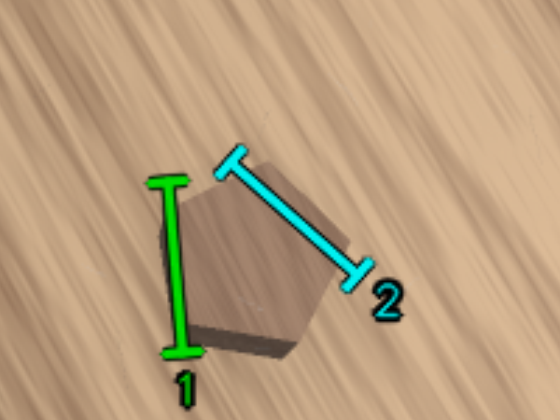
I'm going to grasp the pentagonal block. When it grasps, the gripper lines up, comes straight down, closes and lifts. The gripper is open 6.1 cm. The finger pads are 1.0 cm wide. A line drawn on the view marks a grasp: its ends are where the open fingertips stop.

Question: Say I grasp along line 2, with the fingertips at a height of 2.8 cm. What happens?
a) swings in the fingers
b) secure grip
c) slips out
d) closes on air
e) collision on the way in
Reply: b
